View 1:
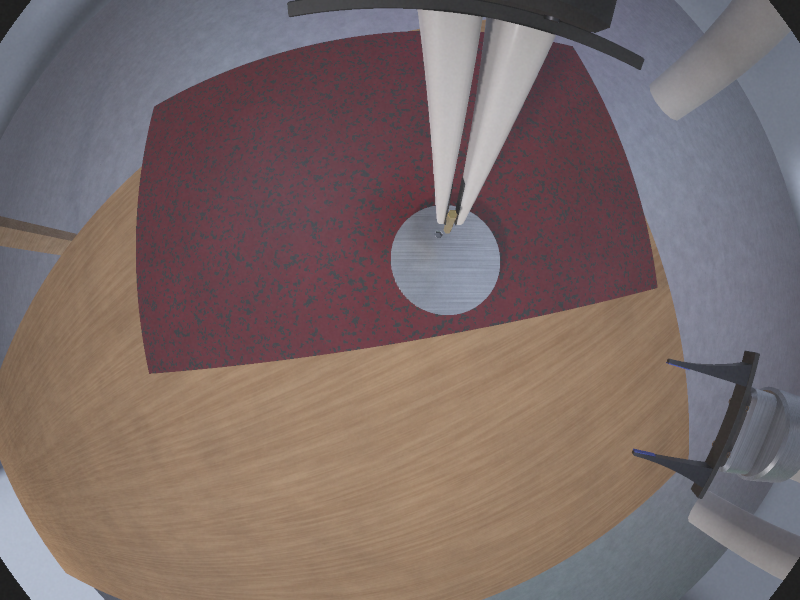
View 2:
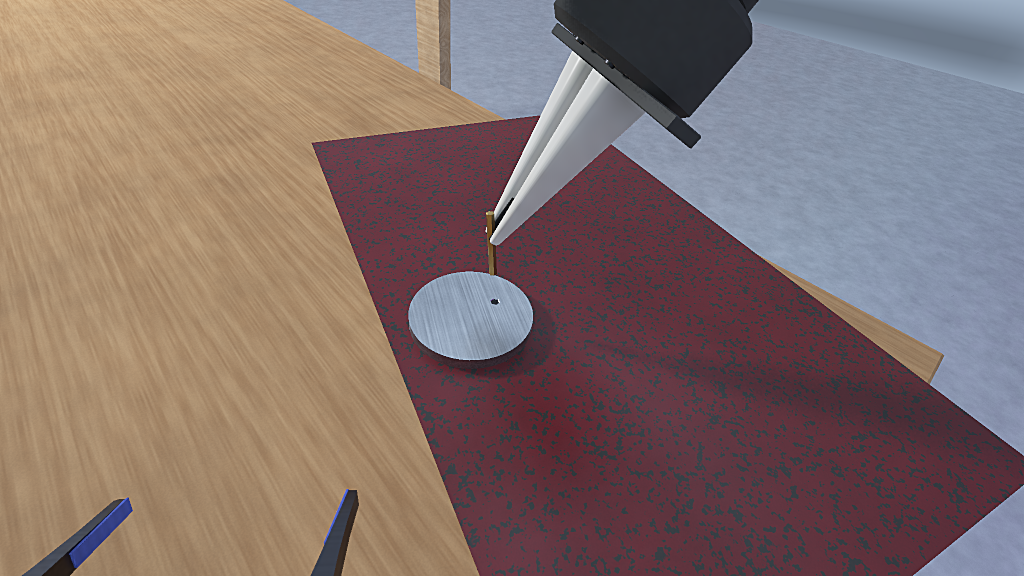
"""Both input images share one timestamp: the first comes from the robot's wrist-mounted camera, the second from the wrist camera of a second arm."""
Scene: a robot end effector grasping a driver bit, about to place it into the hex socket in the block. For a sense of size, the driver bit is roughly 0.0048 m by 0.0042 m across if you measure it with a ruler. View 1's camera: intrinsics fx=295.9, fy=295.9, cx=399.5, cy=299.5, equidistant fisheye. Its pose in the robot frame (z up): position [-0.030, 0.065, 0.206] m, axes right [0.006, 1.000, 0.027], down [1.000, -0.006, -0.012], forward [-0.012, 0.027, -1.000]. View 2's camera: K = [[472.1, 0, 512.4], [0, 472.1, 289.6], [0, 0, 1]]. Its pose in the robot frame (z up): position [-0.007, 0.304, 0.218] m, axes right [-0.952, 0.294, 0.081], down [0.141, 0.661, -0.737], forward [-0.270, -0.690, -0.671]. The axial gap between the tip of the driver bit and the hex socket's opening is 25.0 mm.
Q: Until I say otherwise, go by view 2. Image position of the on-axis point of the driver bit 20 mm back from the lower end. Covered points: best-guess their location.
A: (491, 245)
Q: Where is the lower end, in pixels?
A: (493, 273)
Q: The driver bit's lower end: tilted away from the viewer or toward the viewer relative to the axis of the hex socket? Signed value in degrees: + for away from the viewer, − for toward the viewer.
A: -6
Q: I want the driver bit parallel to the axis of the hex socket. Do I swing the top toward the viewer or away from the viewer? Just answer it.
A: toward
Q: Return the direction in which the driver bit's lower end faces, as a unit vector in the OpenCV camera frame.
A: [0.01, 0.80, 0.59]
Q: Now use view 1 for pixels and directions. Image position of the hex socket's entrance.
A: (438, 234)
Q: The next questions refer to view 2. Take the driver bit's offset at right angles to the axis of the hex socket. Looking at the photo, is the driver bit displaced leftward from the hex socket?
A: Yes
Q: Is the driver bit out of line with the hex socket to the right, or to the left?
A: left
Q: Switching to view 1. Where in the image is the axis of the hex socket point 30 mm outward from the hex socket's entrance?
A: (446, 223)
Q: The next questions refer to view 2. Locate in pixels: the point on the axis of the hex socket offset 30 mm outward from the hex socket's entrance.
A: (497, 265)
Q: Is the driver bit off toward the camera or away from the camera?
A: toward the camera
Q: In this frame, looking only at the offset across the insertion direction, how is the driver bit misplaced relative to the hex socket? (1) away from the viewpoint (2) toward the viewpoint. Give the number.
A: 2
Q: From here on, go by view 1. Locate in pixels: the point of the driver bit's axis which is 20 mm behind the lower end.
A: (449, 223)
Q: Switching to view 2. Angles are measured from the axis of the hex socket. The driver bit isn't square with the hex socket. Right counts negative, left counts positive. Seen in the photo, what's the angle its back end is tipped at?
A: 6°
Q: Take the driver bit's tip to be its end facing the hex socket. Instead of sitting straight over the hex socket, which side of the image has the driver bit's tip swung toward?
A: Right
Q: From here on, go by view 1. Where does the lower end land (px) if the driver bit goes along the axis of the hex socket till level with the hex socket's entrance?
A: (440, 238)
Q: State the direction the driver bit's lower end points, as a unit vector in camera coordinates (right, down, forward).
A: [0.10, -0.05, 0.99]
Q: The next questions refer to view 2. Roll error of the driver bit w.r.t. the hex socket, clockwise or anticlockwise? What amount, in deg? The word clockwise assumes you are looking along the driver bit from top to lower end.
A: Unclear from this view: probably between 25° clockwise and 8° anticlockwise. A closer look or another angle would help.
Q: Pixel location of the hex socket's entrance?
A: (495, 301)
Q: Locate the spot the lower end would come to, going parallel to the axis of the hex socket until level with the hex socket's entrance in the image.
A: (491, 303)
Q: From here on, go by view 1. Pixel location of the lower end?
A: (447, 230)
